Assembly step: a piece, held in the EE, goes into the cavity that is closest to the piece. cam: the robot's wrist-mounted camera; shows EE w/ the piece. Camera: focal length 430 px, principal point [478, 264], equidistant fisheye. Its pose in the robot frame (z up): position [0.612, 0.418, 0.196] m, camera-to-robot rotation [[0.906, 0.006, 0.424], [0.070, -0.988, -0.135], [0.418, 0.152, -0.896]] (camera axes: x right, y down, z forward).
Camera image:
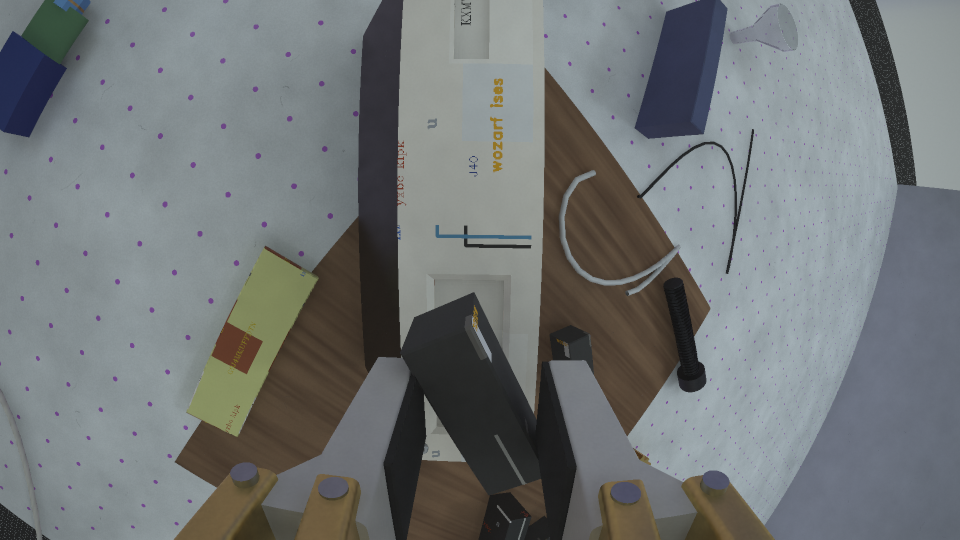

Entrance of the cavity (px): [468, 360]
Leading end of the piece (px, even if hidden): [481, 376]
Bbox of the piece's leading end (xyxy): [417, 294, 538, 444]
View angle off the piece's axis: 31°
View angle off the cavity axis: 22°
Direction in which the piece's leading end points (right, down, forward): [0.02, -0.27, 0.96]

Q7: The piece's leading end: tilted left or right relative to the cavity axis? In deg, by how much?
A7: 1° left

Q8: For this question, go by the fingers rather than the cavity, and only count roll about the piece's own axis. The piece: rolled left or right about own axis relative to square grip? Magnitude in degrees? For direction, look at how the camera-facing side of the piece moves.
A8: 25° left

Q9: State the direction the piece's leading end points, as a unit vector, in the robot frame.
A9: [0.42, 0.13, -0.90]

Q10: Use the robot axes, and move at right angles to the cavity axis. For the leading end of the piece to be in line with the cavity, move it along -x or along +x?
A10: -x

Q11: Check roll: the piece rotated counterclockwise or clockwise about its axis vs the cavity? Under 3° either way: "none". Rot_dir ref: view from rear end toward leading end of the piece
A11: Counterclockwise

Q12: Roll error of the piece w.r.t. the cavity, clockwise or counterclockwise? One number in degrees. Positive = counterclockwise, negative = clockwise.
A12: 25

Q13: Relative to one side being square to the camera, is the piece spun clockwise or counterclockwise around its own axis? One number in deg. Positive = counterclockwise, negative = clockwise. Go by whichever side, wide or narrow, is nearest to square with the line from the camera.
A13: 25

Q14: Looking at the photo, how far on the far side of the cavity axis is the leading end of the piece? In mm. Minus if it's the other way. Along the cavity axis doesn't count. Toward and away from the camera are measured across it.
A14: -2.8

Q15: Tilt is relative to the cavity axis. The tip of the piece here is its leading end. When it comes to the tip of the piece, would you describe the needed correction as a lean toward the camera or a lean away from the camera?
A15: Away

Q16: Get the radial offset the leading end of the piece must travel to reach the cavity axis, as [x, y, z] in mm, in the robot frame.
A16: [-3.9, -2.8, -2.0]
